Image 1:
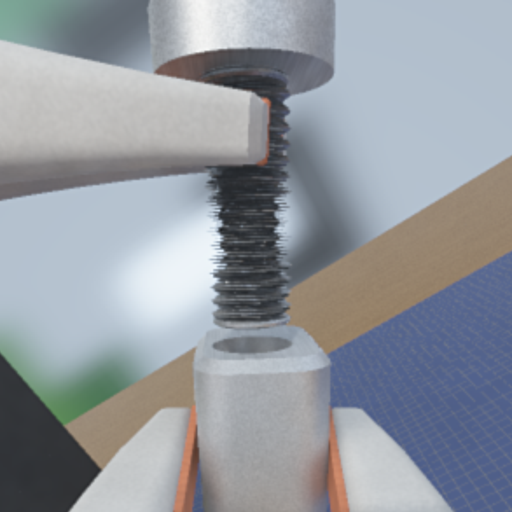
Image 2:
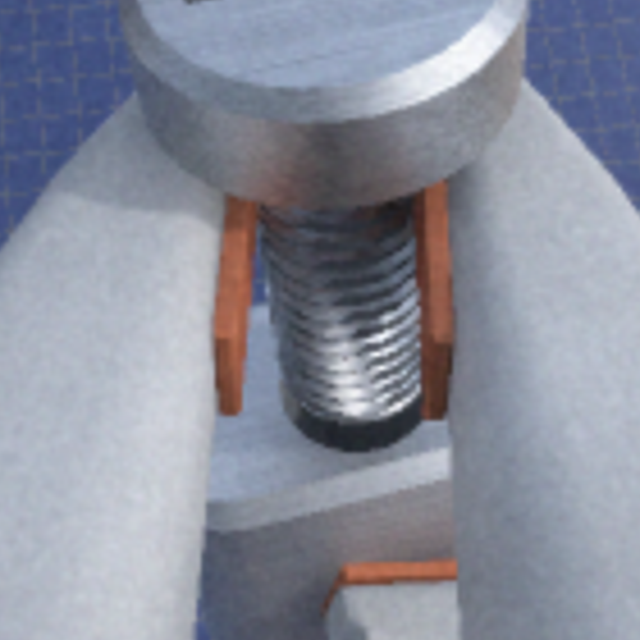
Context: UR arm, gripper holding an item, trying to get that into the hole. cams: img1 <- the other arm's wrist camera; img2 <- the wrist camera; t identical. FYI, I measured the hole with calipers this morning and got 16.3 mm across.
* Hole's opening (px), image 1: (252,344)
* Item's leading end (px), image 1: (251,322)
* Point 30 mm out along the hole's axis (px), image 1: (247,181)
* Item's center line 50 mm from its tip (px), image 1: (242,18)
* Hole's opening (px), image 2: (357,382)
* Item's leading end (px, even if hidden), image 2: (355,358)
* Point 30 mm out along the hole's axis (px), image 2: (340,194)
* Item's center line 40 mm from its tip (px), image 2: (330,76)
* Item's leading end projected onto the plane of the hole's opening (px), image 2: (357,382)
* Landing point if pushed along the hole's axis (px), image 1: (252,344)
